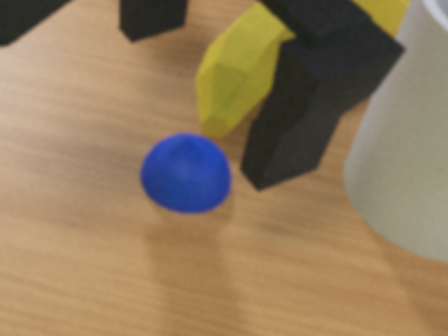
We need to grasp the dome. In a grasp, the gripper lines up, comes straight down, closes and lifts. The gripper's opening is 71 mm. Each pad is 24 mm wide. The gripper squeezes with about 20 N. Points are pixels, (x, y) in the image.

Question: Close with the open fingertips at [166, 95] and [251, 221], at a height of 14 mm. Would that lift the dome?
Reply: No.
